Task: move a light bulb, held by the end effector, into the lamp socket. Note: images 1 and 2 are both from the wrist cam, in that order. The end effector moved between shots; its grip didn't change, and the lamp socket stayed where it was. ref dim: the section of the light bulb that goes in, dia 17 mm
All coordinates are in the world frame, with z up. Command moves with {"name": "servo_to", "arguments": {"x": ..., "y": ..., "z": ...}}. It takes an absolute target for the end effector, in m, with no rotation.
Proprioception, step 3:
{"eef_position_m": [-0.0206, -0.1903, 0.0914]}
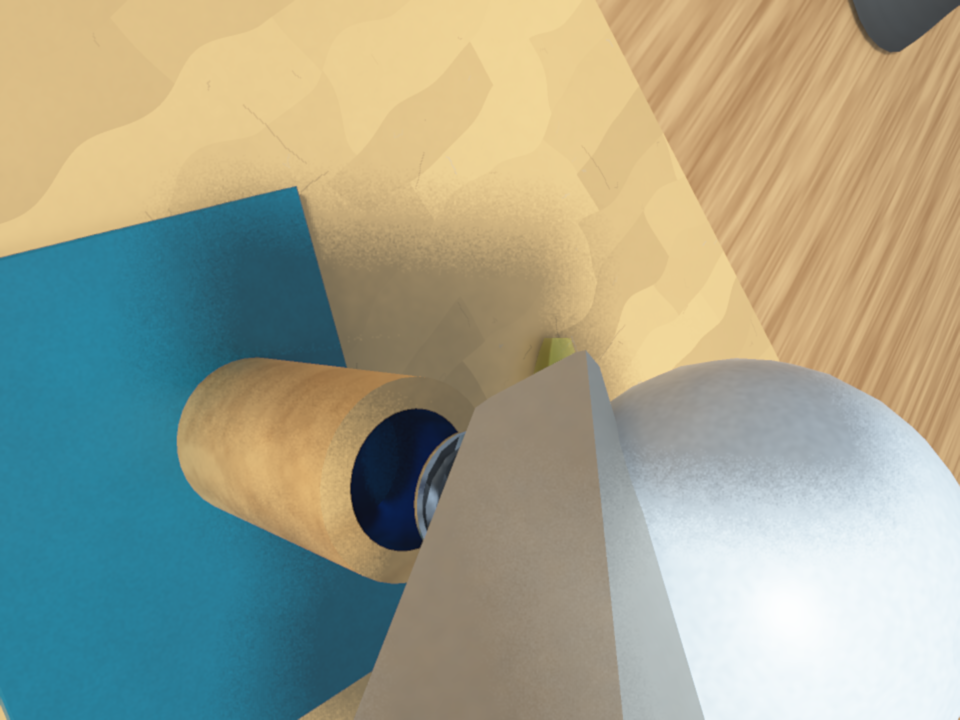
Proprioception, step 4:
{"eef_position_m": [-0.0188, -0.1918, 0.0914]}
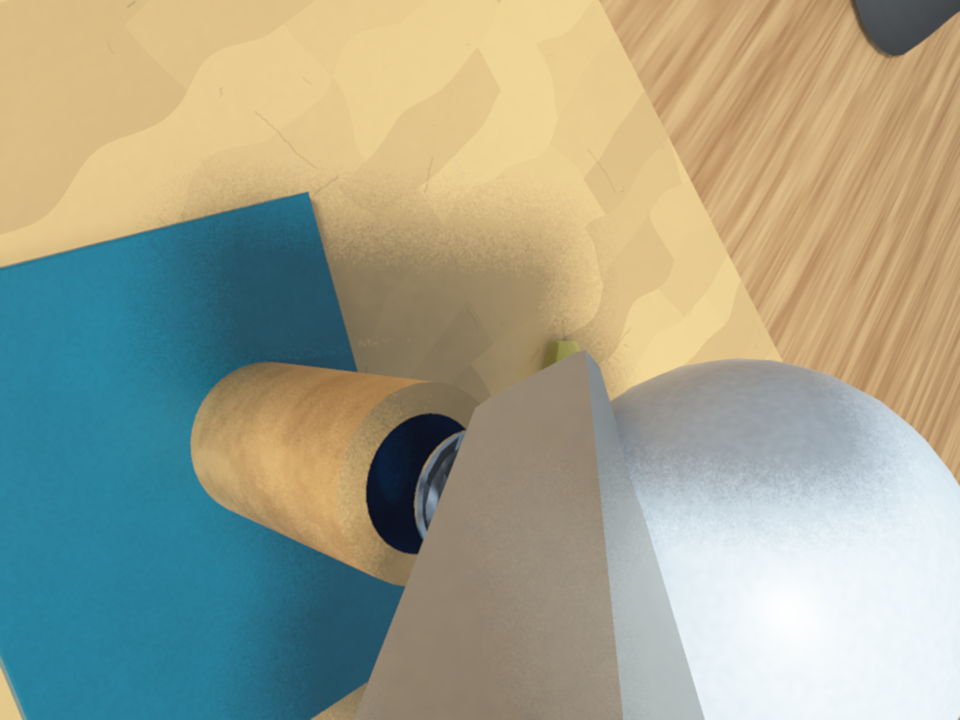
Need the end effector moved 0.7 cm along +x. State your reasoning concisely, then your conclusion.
Now at [-0.0188, -0.1918, 0.0914]
Move by [0.0070, 0.0000, 0.0000]
x: -0.0188 + 0.0070 = -0.0118
y: -0.1918 + 0.0000 = -0.1918
z: 0.0914 + 0.0000 = 0.0914
So: {"name": "servo_to", "arguments": {"x": -0.0118, "y": -0.1918, "z": 0.0914}}
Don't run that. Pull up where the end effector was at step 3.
[-0.0206, -0.1903, 0.0914]
